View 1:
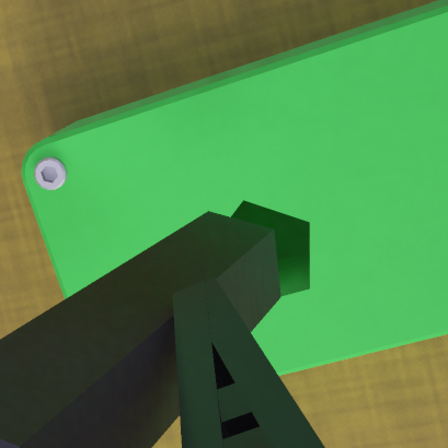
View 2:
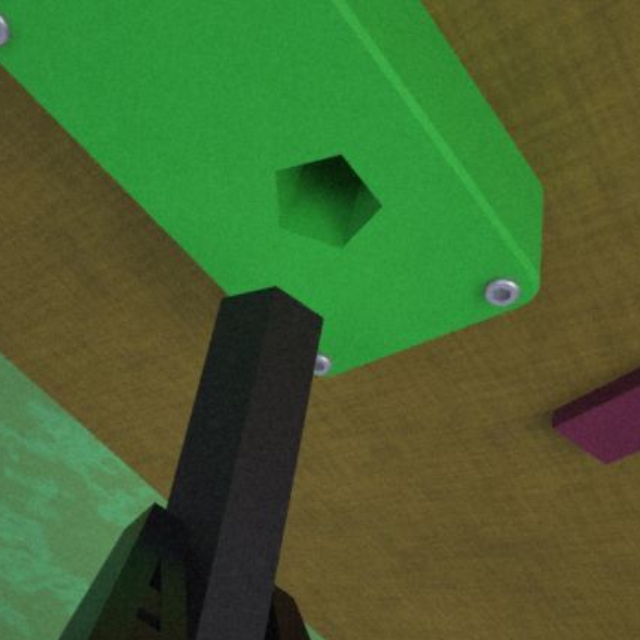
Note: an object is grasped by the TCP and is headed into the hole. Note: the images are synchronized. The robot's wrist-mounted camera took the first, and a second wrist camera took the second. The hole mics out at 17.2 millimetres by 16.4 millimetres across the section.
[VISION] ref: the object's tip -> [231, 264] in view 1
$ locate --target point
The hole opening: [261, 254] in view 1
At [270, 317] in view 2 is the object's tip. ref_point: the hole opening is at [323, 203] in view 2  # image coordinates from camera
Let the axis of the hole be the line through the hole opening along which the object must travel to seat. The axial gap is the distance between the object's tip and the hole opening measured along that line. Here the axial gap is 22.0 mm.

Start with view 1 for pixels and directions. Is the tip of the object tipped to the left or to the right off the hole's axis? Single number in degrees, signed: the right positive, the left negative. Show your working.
Tip at [231, 264]
50 mm back along its center line: [70, 401]
If it were straight, that would be at [186, 430]
The difference has a component of 118.7 px to the left
At about 11.73 px/mm, that's 118.7 / 11.73 = 10.1 mm
Its back end leans asin(10.1 / 50) = 12° that way, so its tip points to the right
=> +12
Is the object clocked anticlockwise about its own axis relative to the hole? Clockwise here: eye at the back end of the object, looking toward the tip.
Yes
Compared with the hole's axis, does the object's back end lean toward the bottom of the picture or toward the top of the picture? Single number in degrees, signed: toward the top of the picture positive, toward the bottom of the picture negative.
+1
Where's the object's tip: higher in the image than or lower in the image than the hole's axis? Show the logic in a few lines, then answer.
Tip at [231, 264], hole at [261, 254]
Gap along the axis ≈ 22.0 mm
Pushed straight in, it lands at [241, 225]
Its miss has a component of 27.6 px toward the top of the picture
Scale that way ≈ 6.22 px/mm
Offset = 27.6 / 6.22 = 4.4 mm
=> Higher
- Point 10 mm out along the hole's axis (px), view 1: [258, 272]
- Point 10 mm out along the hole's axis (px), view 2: [310, 243]
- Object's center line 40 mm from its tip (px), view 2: [209, 588]
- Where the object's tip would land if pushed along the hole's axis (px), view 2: [303, 224]
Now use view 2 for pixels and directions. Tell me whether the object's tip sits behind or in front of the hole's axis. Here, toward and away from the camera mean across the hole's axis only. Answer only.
Behind
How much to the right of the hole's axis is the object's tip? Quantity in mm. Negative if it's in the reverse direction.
-1.9
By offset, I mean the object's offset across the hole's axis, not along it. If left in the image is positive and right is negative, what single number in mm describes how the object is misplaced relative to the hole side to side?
+1.9 mm
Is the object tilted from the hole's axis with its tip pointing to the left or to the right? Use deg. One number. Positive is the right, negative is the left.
-5
